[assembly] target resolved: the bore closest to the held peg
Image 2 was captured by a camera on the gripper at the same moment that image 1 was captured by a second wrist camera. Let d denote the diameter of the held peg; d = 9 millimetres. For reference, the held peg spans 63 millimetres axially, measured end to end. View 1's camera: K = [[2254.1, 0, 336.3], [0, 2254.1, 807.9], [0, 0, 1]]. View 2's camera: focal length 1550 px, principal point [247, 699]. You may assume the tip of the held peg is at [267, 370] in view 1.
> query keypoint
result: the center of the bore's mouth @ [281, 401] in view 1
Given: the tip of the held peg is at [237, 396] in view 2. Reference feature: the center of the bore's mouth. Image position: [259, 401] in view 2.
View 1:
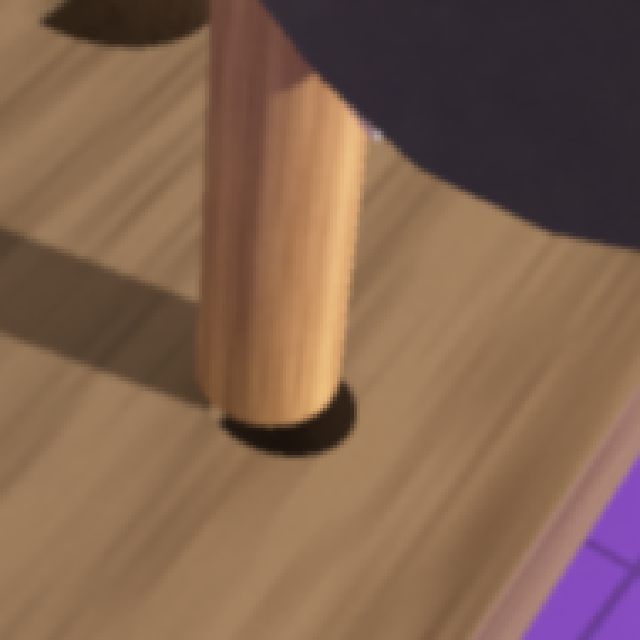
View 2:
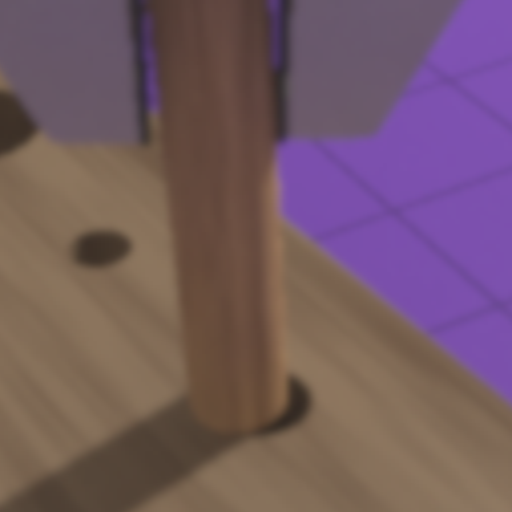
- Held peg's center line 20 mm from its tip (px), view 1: [286, 124]
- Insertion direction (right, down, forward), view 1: [-0.20, 0.58, 0.79]
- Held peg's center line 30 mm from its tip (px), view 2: [217, 116]
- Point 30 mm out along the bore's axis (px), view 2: [241, 92]
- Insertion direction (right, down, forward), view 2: [0.05, 0.65, 0.76]
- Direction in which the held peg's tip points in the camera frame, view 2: [0.05, 0.54, 0.84]
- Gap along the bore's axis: 0.8 mm
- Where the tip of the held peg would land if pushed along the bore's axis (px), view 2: [238, 403]
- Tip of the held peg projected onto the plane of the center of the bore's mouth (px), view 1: [265, 380]
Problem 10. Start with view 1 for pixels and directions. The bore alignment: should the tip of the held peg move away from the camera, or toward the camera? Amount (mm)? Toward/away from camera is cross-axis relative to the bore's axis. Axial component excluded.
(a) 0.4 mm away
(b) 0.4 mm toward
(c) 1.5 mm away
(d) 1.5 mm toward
d
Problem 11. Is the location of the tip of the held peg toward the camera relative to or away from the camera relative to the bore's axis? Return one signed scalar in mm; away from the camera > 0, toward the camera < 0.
1.5
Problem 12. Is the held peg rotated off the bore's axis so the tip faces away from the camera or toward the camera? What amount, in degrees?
Away, 6°
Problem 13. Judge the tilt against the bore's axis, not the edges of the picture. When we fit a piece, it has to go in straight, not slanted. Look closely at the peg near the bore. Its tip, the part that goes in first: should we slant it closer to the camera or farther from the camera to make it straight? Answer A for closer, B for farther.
A
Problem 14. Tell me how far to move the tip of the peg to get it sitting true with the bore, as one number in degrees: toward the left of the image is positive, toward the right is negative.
6°
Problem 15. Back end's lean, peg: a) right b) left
b
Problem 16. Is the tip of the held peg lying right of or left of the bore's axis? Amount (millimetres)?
Left, 1.3 mm
